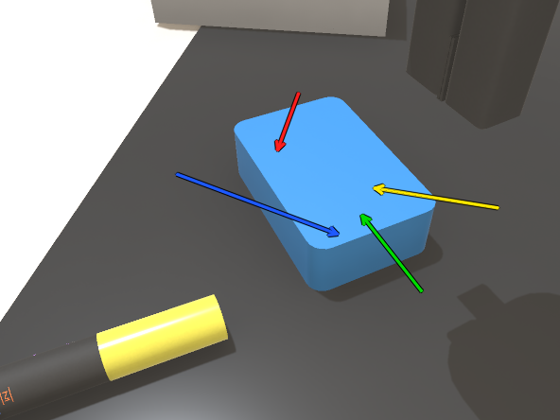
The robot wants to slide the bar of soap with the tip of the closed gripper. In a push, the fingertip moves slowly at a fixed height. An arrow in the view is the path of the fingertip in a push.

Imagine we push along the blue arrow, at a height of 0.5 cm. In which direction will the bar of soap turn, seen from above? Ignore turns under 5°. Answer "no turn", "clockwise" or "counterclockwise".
counterclockwise
